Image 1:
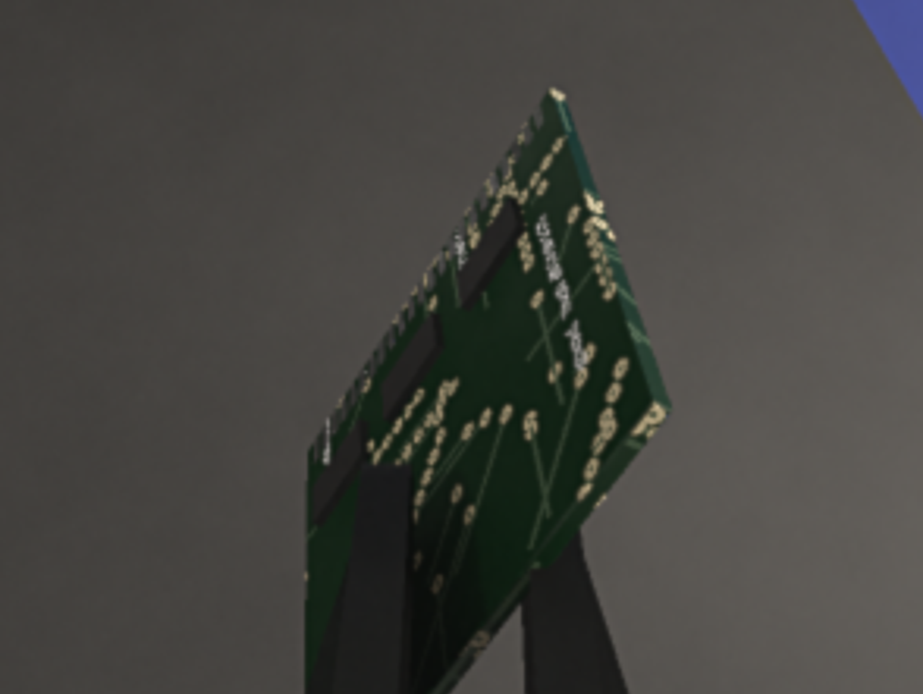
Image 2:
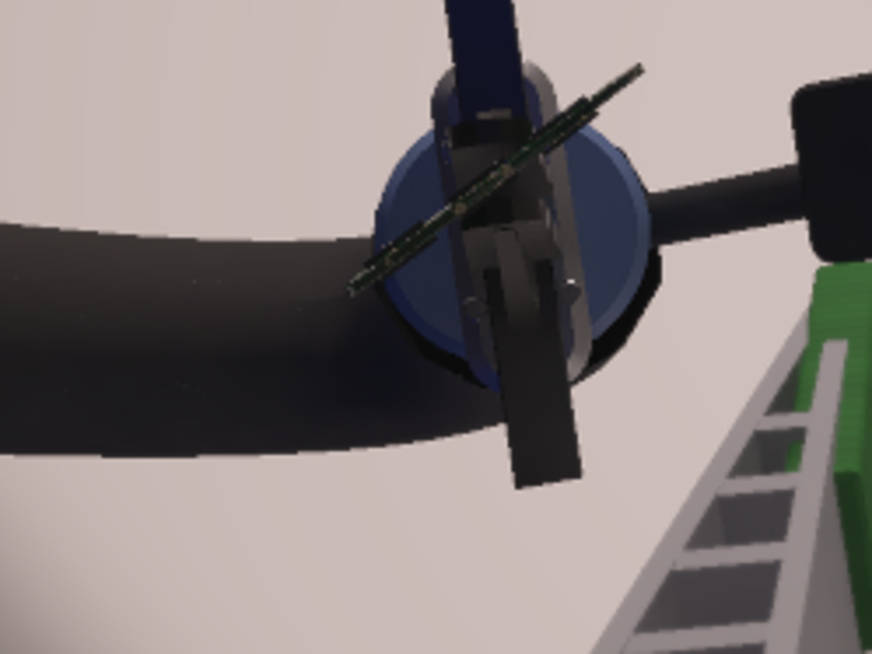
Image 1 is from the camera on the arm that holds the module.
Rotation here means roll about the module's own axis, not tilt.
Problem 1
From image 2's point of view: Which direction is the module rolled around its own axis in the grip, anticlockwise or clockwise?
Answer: anticlockwise
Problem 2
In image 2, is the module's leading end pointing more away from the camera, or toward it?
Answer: toward
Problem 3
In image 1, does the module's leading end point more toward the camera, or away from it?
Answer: away
